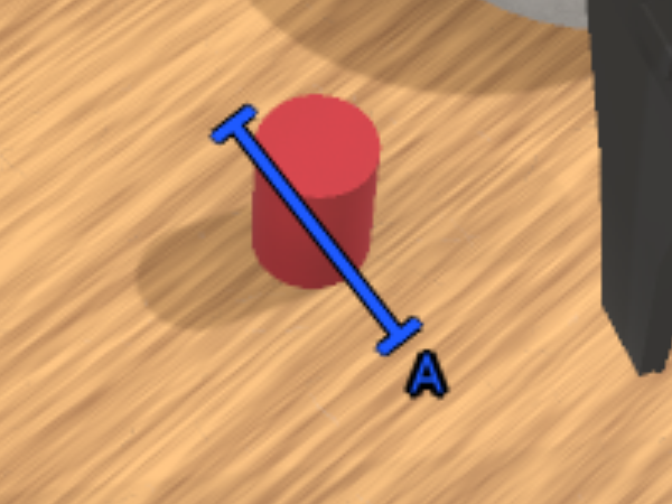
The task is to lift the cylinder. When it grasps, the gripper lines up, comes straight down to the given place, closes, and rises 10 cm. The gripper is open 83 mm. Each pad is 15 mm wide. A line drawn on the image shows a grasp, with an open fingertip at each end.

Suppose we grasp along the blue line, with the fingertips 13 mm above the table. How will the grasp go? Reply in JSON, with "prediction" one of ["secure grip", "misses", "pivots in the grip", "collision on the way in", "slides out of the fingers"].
{"prediction": "secure grip"}
